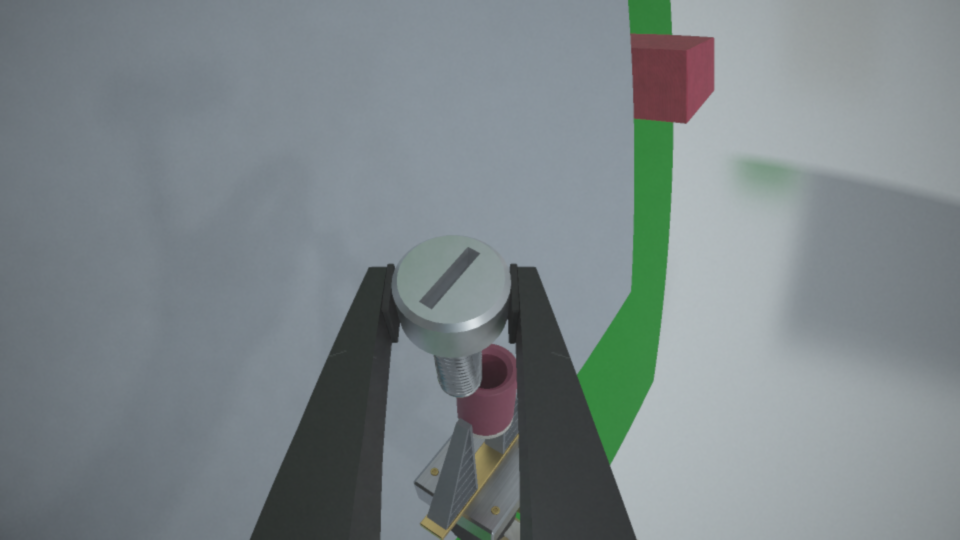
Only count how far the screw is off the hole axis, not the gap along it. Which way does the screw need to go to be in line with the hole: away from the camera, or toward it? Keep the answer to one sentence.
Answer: It needs to go away from the camera.

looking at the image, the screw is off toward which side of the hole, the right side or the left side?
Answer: the left side

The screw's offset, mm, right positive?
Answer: -10.2 mm

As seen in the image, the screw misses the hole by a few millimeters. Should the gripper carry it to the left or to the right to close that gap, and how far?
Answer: To the right, 10.2 mm

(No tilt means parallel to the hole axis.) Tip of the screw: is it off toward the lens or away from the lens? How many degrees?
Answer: Away from the lens, 9.1°
